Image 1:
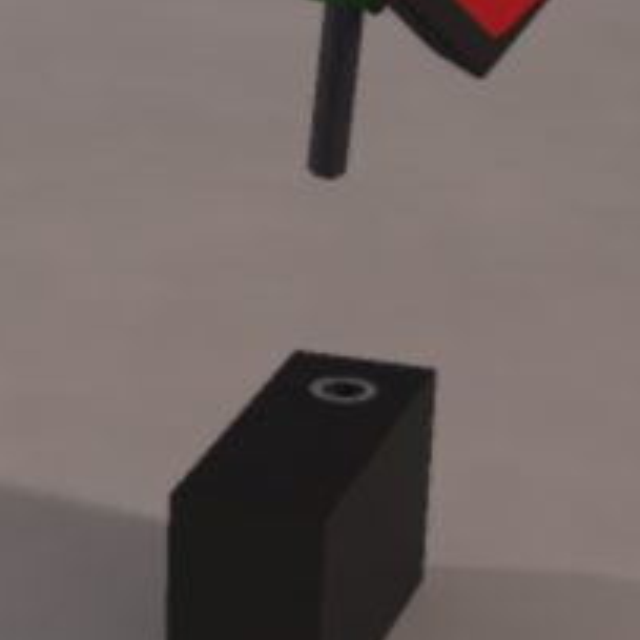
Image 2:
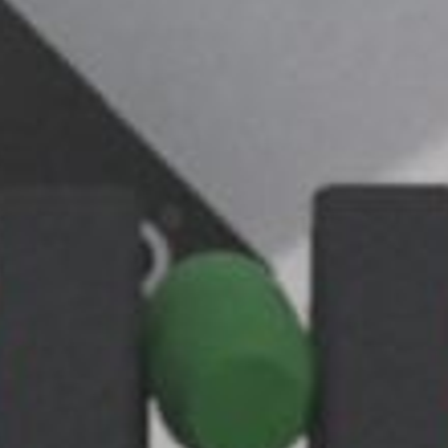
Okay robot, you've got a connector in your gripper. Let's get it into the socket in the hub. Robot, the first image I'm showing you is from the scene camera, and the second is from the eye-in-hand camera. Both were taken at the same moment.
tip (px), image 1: (325, 175)
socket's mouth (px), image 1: (343, 389)
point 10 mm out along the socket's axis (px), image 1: (348, 295)
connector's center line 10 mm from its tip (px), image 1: (337, 75)
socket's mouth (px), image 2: (127, 259)
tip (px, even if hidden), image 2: (201, 280)
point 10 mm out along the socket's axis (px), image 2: (133, 272)
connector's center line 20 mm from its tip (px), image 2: (220, 334)
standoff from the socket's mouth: 21.2 mm
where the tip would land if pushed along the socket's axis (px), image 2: (182, 251)
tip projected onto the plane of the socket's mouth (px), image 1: (316, 376)

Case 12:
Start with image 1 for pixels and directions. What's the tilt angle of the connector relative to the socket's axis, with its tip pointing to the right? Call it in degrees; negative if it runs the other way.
-4

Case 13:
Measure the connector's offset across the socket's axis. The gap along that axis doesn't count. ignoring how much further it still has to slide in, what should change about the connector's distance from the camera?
make it closer

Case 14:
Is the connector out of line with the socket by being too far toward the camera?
No

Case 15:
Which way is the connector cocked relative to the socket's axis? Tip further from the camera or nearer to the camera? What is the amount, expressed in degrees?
1° nearer

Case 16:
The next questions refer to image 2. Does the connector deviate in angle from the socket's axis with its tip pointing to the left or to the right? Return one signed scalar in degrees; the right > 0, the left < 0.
1

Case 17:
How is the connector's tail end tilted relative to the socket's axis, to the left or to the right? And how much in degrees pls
1° left
